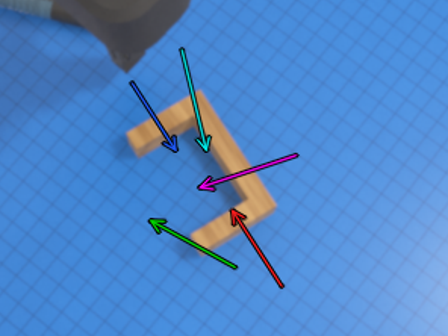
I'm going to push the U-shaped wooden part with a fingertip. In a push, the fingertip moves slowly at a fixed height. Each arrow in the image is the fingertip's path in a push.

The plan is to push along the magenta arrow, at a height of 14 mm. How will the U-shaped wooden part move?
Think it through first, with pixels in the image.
The push goes from (296, 155) to (200, 187).
In the image, it goes mostly left.
The center of mass is at (211, 167).
The push's line passes below the center of mass.
Pushing left, below the center of mass, turns it clockwise.
Answer: It slides, and turns clockwise by about 35° (seen from above).
